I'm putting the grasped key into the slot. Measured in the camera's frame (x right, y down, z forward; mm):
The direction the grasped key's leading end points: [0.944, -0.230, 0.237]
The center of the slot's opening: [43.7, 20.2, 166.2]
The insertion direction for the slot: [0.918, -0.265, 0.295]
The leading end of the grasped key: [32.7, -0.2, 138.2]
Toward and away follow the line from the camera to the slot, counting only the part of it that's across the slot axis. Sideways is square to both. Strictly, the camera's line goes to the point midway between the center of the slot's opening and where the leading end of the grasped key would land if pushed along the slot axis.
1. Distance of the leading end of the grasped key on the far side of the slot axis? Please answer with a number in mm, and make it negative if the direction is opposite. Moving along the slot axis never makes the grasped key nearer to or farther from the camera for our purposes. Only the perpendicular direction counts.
-28.4
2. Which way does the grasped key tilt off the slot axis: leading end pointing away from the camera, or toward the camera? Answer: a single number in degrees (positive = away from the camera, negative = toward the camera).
-3
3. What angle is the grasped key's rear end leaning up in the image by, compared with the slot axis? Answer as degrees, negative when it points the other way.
3
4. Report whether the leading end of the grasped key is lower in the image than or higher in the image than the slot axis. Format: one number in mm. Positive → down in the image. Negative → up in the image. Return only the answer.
-18.6
